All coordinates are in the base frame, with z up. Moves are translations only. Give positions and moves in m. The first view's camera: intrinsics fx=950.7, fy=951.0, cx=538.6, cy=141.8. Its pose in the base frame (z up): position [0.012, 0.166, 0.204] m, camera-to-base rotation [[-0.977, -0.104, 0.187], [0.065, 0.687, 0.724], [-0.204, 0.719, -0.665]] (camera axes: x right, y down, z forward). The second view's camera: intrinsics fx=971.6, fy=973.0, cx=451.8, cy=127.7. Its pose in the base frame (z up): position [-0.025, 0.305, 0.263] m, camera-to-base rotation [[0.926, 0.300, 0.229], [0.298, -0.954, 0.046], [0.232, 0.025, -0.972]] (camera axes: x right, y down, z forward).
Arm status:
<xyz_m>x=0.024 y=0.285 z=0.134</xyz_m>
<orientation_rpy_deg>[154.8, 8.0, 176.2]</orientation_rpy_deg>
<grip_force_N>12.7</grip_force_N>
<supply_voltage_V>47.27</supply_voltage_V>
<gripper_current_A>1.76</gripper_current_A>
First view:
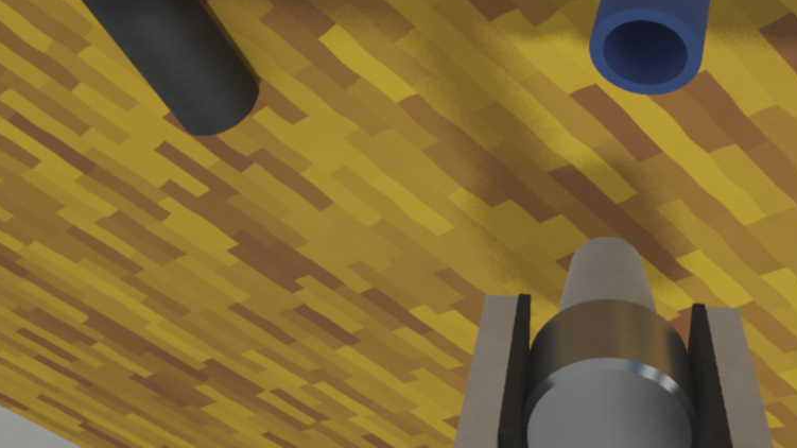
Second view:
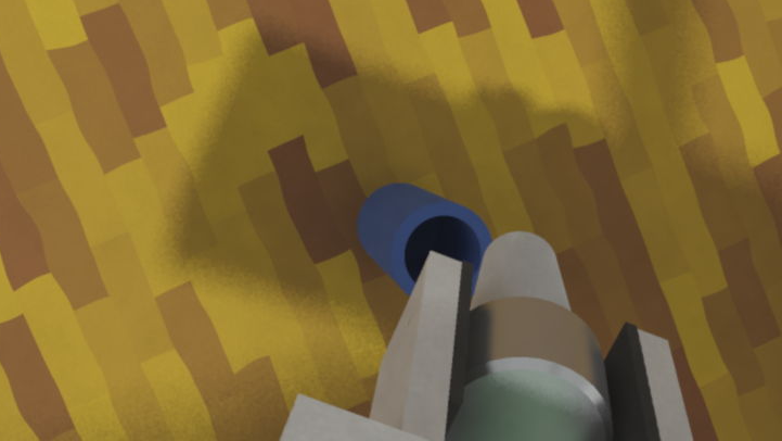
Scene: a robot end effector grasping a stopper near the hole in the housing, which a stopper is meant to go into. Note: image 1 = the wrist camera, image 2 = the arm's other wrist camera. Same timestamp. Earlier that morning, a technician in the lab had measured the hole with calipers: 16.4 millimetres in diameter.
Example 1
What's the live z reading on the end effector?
0.134

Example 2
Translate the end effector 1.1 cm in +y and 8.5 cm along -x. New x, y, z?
x=-0.061 y=0.296 z=0.134
